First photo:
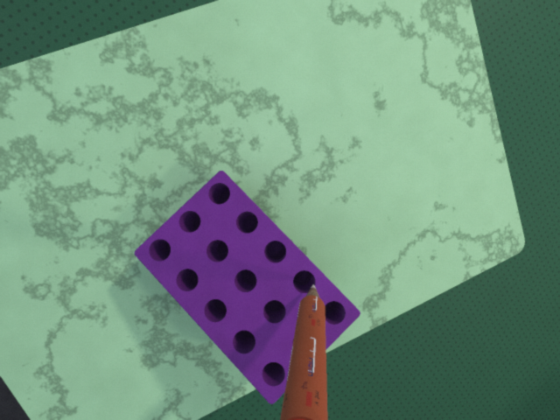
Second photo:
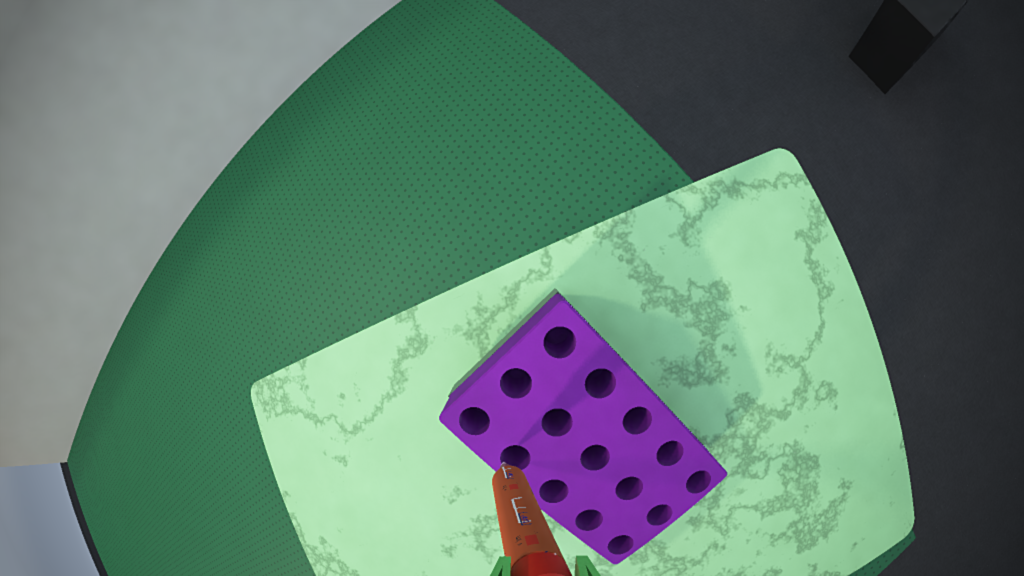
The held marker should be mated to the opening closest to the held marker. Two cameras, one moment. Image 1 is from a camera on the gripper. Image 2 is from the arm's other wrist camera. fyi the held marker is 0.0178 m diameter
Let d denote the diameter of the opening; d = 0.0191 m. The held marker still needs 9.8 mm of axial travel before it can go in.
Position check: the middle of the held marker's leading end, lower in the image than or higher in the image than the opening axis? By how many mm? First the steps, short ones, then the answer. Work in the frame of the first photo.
Leading end at (313, 285), opening at (304, 281)
Gap along the axis ≈ 9.8 mm
Pushed straight in, it lands at (312, 283)
Its miss has a component of 2.0 px down in the image
Scale that way ≈ 1.2 px/mm
Offset = 2.0 / 1.2 = 1.7 mm
Final answer: Lower, 1.7 mm

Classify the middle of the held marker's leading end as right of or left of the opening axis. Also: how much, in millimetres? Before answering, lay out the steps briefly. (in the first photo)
Leading end at (313, 285), opening at (304, 281)
Gap along the axis ≈ 9.8 mm
Pushed straight in, it lands at (312, 283)
Its miss has a component of 8.0 px right
Scale that way ≈ 1.18 px/mm
Offset = 8.0 / 1.18 = 6.8 mm
Final answer: Right, 6.8 mm

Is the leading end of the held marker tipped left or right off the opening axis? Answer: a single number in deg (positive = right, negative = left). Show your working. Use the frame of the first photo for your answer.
Leading end at (313, 285)
50 mm back along its center line: (311, 317)
If it were straight, that would be at (321, 298)
The difference has a component of 10.0 px left
At about 1.56 px/mm, that's 10.0 / 1.56 = 6.4 mm
Its back end leans asin(6.4 / 50) = 7° that way, so its leading end points right
Final answer: 7

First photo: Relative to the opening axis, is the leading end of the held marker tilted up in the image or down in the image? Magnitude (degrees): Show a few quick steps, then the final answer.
Leading end at (313, 285)
50 mm back along its center line: (311, 317)
If it were straight, that would be at (321, 298)
The difference has a component of 18.9 px down in the image
At about 1.6 px/mm, that's 18.9 / 1.6 = 11.8 mm
Its back end leans asin(11.8 / 50) = 14° that way, so its leading end points up in the image
Final answer: Up, 14 deg

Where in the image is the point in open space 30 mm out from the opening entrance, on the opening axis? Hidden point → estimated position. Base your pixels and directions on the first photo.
(307, 288)

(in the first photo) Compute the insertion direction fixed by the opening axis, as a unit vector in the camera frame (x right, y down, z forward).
[0.02, 0.10, 1.00]

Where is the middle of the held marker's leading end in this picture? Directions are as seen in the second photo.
(503, 463)

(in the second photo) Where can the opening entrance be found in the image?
(515, 458)

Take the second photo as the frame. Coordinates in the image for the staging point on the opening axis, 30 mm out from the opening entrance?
(514, 483)

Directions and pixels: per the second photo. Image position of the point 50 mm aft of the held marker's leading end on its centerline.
(511, 489)

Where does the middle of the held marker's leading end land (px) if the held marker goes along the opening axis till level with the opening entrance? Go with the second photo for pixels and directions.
(504, 456)

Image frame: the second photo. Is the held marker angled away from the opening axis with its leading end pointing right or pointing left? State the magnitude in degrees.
Left, 6 deg

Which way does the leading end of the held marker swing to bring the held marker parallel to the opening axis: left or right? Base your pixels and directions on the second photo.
Right

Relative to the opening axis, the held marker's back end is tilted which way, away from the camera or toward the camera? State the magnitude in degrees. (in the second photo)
Toward, 14 deg

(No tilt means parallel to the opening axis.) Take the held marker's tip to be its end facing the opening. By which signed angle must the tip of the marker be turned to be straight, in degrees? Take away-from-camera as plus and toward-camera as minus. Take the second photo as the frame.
-14°
